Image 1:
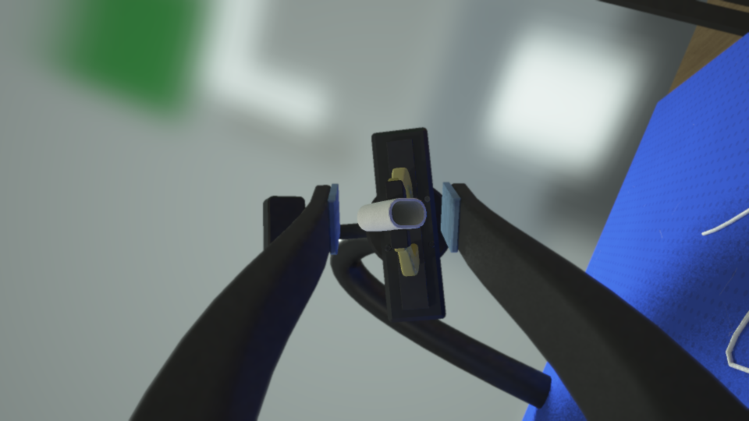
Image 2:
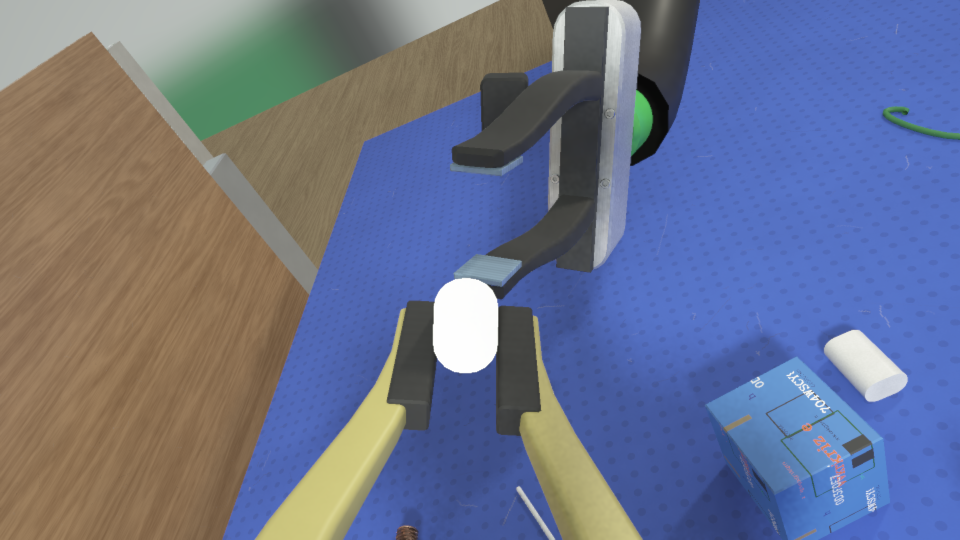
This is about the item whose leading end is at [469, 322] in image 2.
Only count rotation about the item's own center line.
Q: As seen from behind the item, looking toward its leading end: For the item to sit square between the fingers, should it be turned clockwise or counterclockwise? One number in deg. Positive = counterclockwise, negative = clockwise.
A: -2.5
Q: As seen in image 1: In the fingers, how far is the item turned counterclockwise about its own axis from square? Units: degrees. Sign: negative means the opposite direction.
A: -2.5
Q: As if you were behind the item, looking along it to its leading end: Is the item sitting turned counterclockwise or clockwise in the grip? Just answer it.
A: counterclockwise
